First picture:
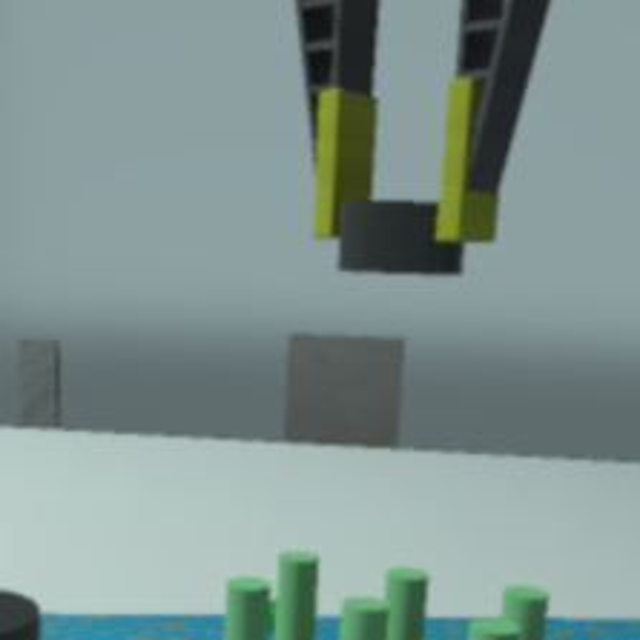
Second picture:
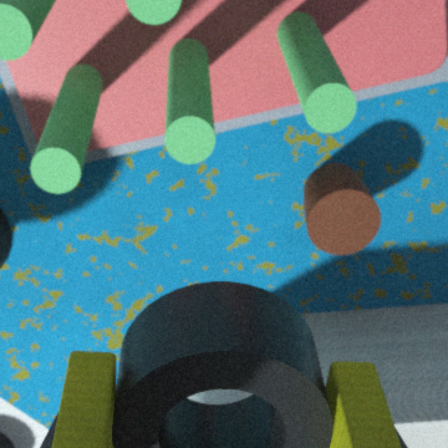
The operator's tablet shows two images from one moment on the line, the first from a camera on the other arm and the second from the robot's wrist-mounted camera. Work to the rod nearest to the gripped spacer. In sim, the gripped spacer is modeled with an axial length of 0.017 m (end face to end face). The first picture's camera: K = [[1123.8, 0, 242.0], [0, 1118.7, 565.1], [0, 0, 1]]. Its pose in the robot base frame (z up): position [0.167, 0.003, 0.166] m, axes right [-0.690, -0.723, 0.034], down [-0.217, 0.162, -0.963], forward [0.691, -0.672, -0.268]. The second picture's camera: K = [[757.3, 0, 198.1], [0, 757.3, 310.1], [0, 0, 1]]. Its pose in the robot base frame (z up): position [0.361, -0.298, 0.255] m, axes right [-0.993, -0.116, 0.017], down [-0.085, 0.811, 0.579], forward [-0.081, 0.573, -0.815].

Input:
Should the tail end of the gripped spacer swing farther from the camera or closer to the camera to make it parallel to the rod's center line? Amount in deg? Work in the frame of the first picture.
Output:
0°

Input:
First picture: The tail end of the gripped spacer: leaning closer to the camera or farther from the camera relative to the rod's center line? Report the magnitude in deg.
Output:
0°

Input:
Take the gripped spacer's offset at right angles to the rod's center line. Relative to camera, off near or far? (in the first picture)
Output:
Near

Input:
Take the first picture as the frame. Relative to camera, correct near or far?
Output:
Far

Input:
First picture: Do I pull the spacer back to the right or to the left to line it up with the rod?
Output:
left
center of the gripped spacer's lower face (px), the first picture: x=399, y=273
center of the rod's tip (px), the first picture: x=365, y=603
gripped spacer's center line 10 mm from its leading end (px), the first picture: x=402, y=231
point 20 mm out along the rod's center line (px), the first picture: x=370, y=531
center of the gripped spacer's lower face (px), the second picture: x=217, y=362
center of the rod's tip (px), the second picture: x=190, y=140
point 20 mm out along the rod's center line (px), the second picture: x=190, y=175
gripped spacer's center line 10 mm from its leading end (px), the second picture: x=220, y=405
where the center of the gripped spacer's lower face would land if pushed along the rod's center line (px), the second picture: x=204, y=142
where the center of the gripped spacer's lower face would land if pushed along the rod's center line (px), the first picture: x=376, y=606

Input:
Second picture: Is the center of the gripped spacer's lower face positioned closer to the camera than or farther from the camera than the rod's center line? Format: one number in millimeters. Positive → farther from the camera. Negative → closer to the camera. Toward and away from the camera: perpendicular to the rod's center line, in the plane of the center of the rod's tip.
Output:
0.6
